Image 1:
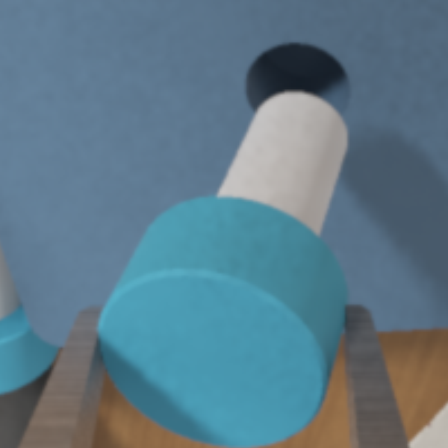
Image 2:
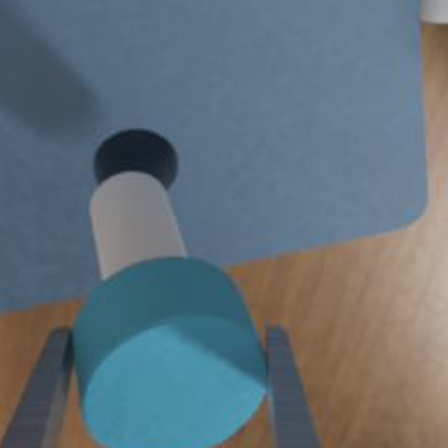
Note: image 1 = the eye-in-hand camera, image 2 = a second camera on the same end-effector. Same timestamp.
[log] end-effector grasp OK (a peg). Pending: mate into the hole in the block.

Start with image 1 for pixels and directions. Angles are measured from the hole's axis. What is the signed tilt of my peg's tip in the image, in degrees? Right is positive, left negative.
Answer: 7°
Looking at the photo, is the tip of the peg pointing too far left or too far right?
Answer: It's pointing too far right.
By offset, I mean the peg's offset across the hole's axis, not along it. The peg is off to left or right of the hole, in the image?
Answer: Right
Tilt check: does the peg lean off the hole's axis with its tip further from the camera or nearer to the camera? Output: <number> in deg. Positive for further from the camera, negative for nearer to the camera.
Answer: -1
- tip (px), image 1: [300, 134]
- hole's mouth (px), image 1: [297, 89]
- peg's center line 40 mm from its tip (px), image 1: [220, 336]
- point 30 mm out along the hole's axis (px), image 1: [275, 211]
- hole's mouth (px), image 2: [135, 166]
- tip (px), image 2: [129, 205]
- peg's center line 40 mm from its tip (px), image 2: [171, 369]
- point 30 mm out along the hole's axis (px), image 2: [141, 266]
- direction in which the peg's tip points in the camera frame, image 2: [-0.25, -0.45, 0.86]
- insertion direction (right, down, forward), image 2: [-0.13, -0.47, 0.87]
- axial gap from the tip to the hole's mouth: 13 mm
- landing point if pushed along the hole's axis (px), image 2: [127, 167]
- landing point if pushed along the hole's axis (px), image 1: [307, 88]
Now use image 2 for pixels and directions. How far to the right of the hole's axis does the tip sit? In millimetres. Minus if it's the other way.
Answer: -2
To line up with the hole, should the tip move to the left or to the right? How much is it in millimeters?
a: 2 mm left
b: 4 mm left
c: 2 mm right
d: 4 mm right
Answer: c
